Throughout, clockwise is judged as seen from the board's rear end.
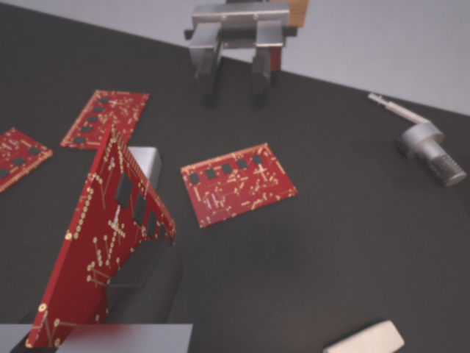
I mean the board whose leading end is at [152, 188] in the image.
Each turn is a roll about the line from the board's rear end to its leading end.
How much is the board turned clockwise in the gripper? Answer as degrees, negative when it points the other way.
-3
